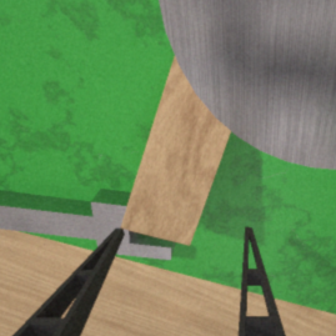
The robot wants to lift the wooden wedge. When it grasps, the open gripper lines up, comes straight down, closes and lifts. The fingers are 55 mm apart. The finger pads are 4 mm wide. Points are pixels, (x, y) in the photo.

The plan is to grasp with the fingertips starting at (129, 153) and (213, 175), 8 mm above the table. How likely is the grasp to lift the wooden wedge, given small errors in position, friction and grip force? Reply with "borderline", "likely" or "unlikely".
borderline
